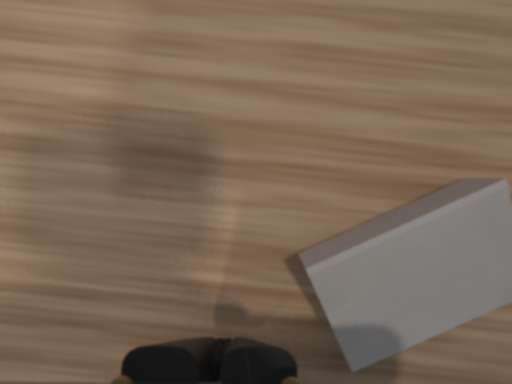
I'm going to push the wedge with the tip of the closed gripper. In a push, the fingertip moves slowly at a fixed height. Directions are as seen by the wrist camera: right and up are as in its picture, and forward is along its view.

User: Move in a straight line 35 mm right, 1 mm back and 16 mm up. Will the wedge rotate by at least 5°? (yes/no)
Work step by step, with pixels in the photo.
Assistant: The push goes from (224, 346) to (338, 294).
In the photo, it goes mostly right.
The center of mass is at (409, 264).
The push's line passes through the center of mass.
Pushing right, through the center of mass, slides it with almost no turn.
Answer: no

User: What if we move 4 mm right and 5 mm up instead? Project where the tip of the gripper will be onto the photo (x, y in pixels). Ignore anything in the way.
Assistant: (237, 329)
